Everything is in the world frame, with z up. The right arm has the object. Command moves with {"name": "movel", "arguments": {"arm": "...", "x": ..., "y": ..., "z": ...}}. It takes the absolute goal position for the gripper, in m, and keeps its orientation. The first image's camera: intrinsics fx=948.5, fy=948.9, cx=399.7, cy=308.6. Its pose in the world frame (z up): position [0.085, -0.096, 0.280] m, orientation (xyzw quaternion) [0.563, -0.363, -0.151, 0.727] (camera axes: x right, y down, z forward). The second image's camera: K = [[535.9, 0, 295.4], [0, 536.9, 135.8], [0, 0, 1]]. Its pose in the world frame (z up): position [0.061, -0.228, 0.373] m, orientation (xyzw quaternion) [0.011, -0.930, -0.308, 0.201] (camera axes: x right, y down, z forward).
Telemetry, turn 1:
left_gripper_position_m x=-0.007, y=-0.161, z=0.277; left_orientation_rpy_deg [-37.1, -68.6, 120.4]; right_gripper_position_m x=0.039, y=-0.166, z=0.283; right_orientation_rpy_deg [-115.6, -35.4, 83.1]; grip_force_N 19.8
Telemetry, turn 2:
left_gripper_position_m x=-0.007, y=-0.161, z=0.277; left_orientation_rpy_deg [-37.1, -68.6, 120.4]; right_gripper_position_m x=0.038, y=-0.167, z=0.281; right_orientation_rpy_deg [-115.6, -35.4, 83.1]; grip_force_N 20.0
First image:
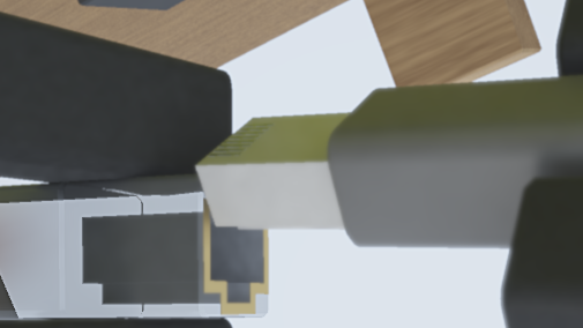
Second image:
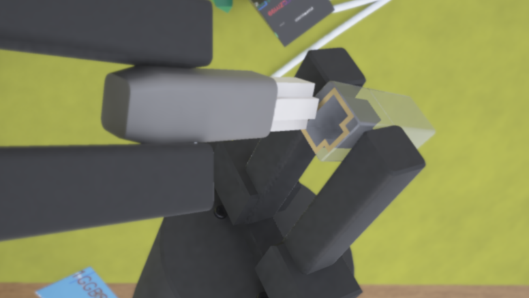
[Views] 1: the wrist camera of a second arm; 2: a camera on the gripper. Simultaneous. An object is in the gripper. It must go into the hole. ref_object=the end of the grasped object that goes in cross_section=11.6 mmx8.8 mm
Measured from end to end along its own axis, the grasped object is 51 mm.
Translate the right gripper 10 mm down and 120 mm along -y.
{"name": "movel", "arguments": {"arm": "right", "x": 0.038, "y": -0.287, "z": 0.271}}
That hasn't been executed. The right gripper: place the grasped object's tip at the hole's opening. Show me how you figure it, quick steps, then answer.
Now at x=0.038, y=-0.167, z=0.281
Move by x=-0.003, y=0.001, z=0.008
x: 0.038 - 0.003 = 0.035
y: -0.167 + 0.001 = -0.166
z: 0.281 + 0.008 = 0.289
Answer: {"name": "movel", "arguments": {"arm": "right", "x": 0.035, "y": -0.166, "z": 0.289}}
